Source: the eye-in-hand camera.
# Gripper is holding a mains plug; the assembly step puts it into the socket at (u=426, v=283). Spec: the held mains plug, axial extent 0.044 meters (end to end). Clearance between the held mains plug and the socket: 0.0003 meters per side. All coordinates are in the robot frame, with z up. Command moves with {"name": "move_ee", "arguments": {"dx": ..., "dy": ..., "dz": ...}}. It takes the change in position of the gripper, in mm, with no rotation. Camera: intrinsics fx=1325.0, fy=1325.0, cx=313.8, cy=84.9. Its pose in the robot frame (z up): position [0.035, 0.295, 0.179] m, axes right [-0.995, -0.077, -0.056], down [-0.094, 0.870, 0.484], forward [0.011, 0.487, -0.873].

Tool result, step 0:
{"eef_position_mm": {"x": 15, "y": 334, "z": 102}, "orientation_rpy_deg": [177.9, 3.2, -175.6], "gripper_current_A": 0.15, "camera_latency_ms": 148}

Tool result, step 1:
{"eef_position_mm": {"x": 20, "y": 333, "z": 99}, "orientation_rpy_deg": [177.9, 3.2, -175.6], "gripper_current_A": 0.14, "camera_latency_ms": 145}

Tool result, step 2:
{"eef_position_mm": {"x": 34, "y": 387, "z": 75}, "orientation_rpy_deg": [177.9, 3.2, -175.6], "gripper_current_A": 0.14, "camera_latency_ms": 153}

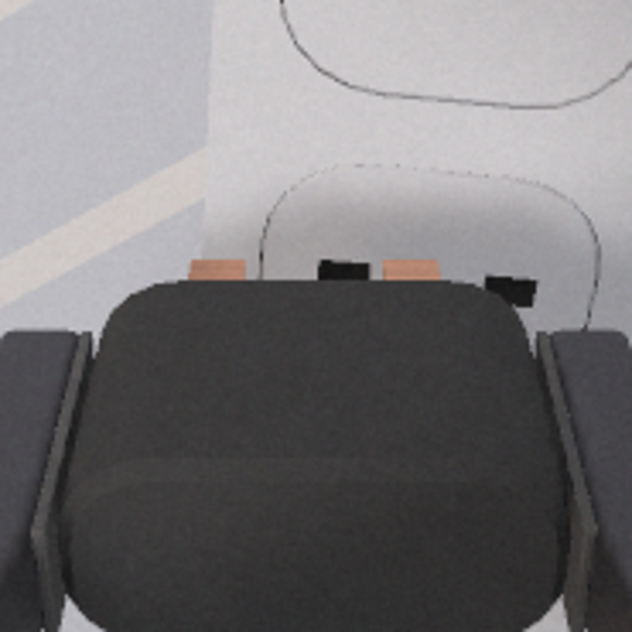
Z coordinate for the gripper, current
75

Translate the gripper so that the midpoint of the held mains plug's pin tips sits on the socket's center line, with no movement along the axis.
{"name": "move_ee", "arguments": {"dx": -15, "dy": 14, "dz": 0}}
